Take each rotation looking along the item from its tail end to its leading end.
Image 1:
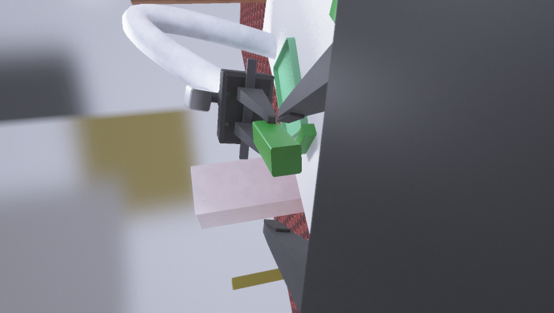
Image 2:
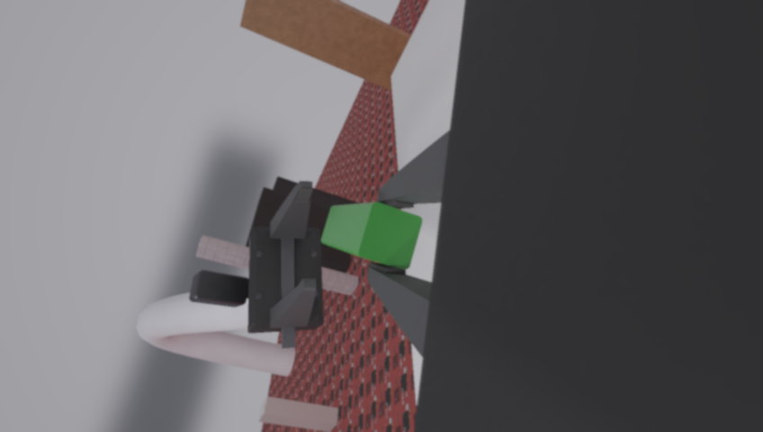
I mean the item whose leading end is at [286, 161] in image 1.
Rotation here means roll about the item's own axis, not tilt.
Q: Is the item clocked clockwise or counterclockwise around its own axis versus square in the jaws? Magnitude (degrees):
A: 9.4° clockwise
